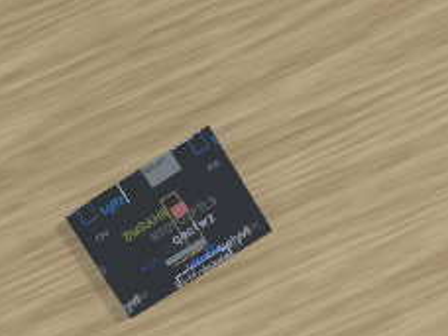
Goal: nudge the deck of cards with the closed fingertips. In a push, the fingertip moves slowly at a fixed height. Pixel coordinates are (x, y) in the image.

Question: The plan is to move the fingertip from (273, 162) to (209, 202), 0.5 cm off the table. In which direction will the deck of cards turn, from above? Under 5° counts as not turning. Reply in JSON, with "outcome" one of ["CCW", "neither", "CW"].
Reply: {"outcome": "neither"}
